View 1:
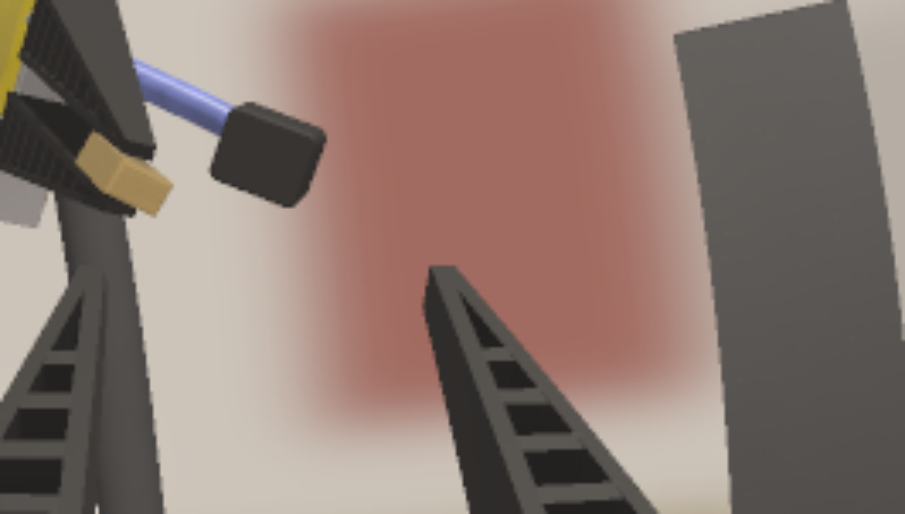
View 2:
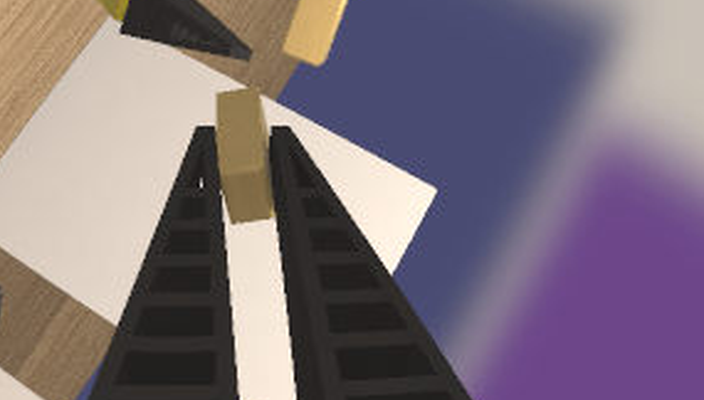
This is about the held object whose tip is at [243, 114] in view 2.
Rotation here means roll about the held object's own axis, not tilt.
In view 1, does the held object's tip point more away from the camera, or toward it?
toward
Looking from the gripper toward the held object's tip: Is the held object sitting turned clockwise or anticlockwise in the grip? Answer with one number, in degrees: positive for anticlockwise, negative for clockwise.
14.0
